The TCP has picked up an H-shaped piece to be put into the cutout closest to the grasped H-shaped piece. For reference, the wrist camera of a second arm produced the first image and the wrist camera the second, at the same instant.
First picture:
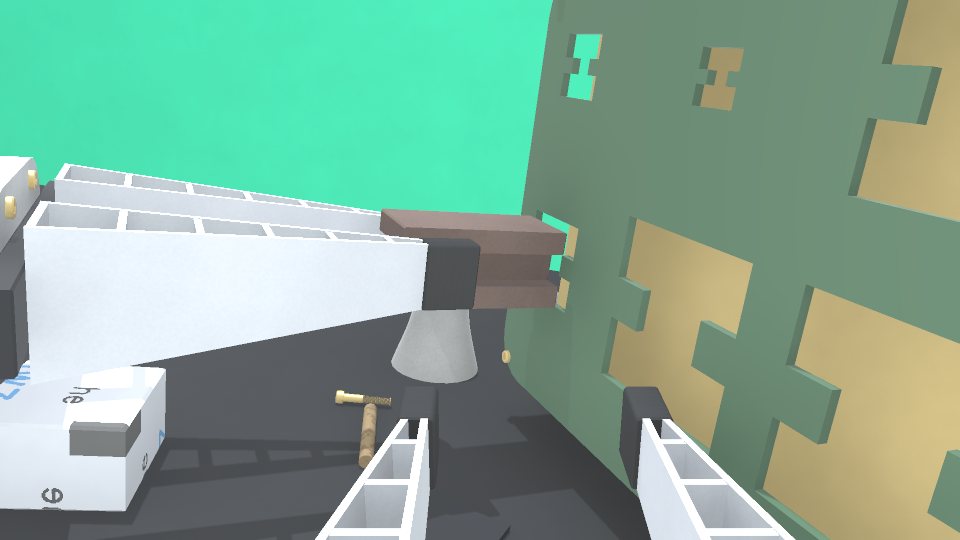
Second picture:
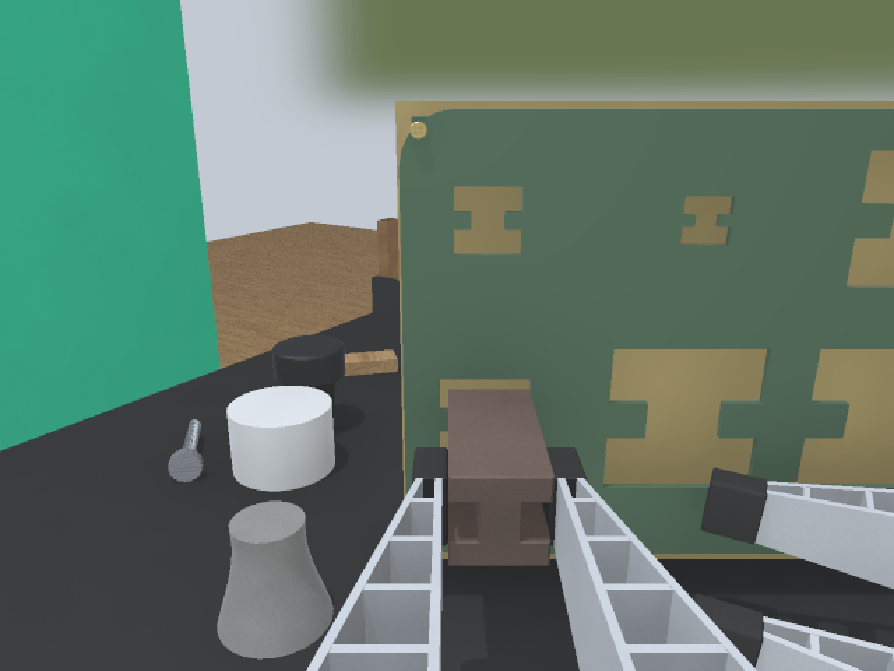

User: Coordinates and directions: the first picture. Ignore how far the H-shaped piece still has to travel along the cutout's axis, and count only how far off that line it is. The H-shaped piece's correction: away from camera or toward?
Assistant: Away from the camera.
